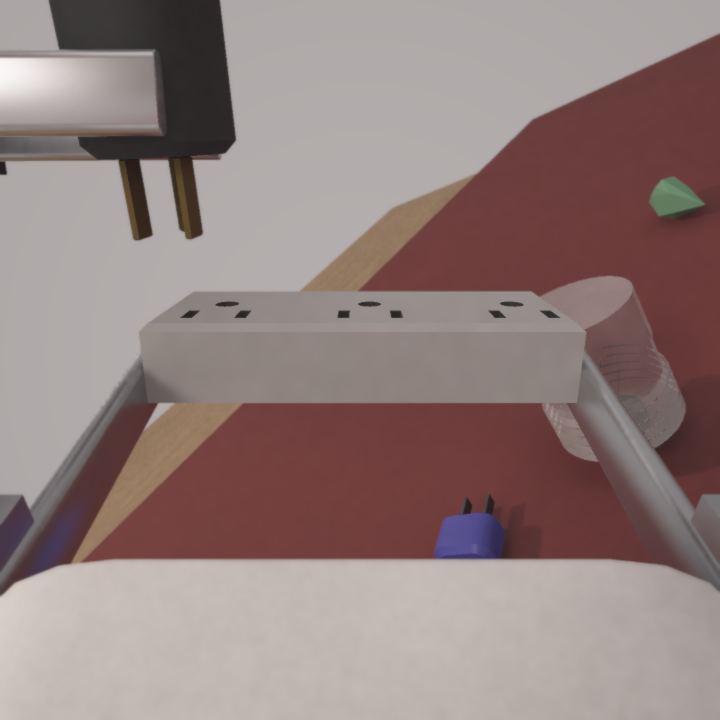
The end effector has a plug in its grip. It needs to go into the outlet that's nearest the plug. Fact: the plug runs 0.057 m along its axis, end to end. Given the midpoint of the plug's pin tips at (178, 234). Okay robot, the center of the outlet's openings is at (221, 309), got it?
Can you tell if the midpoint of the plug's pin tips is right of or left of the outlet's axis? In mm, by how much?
8.5 mm left

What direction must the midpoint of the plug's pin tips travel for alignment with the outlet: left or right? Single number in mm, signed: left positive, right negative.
-8.5

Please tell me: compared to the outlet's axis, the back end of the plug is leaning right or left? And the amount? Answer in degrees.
3° left

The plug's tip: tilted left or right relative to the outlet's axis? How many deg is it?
3° right

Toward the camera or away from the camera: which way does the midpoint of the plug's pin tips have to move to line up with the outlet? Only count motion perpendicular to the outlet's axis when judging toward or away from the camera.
Toward

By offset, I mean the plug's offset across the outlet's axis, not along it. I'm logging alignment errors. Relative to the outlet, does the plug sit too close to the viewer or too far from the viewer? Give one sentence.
It sits too far from the viewer.

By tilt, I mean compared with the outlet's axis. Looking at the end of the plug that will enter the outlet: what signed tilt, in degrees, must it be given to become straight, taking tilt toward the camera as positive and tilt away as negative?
2°

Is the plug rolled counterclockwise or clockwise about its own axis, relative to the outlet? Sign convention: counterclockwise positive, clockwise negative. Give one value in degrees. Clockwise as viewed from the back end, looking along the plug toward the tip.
-8

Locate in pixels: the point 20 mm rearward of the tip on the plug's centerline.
(164, 145)

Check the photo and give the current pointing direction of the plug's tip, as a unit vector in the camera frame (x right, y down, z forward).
[0.04, 0.93, 0.37]

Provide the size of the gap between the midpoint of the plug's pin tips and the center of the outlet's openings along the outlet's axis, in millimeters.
18.4

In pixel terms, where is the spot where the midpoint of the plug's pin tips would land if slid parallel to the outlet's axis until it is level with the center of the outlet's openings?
(186, 308)

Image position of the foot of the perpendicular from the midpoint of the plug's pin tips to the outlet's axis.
(215, 234)
